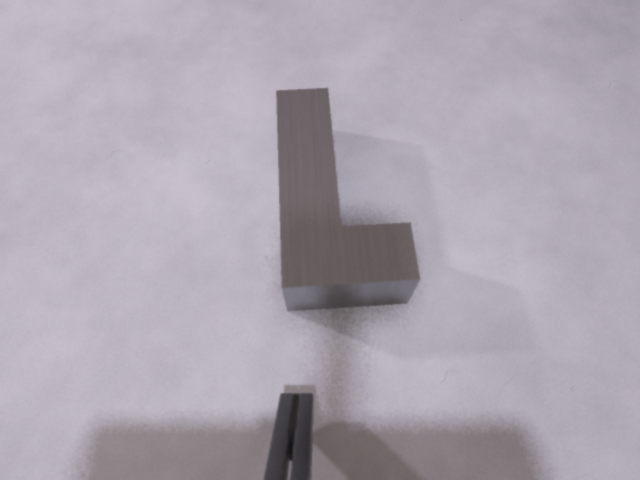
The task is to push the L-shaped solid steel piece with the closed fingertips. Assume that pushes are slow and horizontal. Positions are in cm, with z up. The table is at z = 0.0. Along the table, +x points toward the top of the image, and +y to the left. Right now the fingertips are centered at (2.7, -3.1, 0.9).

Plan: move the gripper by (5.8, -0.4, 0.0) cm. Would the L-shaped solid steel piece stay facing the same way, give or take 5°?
Yes
